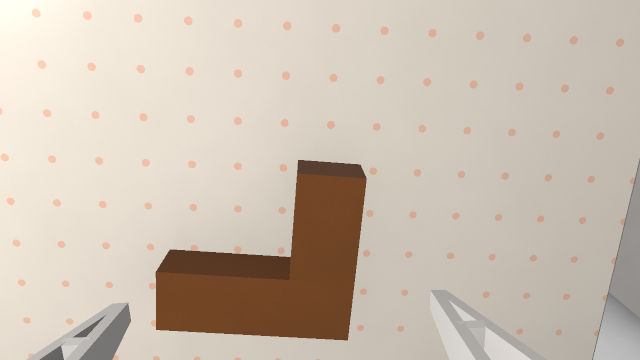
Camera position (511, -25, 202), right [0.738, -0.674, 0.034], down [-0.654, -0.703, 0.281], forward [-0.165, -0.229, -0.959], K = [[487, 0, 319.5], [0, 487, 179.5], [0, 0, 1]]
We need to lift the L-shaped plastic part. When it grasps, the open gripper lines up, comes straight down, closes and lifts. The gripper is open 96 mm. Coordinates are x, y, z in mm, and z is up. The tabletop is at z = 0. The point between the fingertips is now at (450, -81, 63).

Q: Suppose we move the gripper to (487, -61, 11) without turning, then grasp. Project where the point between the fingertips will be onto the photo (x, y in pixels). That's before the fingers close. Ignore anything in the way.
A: (319, 148)

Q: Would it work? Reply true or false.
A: false

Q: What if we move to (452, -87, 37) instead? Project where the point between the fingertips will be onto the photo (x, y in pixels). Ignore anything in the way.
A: (299, 275)

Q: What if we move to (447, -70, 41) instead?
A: (256, 258)
